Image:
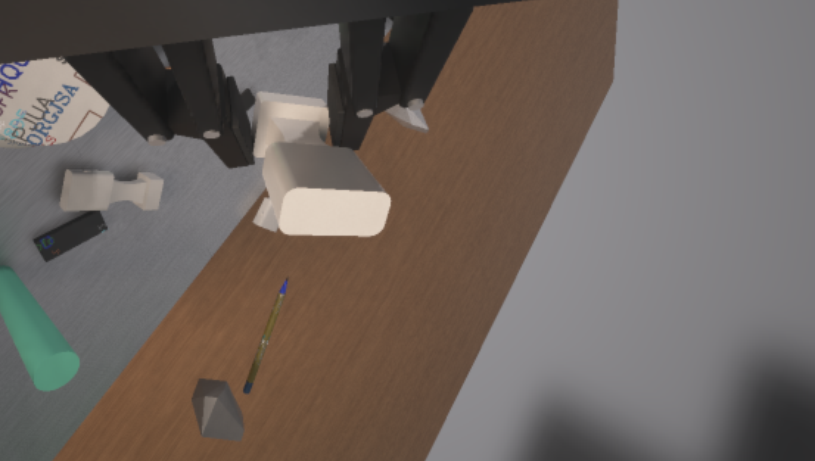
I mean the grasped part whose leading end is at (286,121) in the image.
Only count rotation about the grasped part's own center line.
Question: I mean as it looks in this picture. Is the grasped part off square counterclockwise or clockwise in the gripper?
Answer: clockwise
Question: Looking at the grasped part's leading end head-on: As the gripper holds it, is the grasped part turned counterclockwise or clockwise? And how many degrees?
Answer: counterclockwise, 18°
